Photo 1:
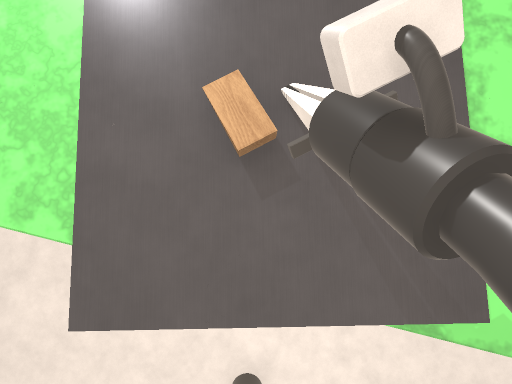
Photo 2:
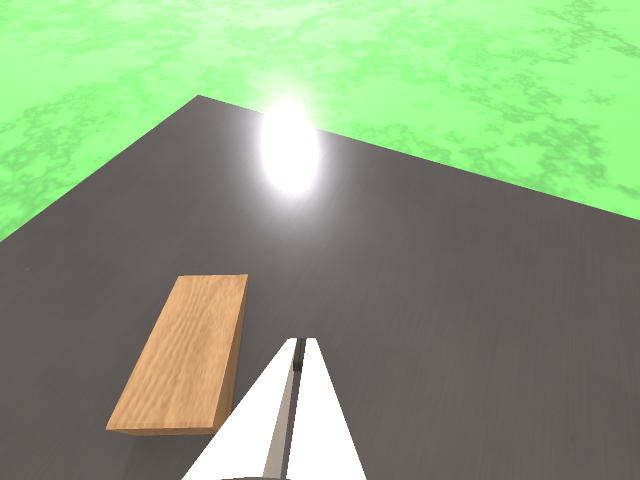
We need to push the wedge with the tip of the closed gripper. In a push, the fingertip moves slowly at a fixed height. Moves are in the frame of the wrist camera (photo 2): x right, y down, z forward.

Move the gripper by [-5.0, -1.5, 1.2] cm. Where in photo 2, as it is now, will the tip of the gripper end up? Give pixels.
[214, 308]

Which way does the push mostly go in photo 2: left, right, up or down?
left

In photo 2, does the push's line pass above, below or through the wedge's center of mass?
Above it

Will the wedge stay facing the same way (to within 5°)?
No
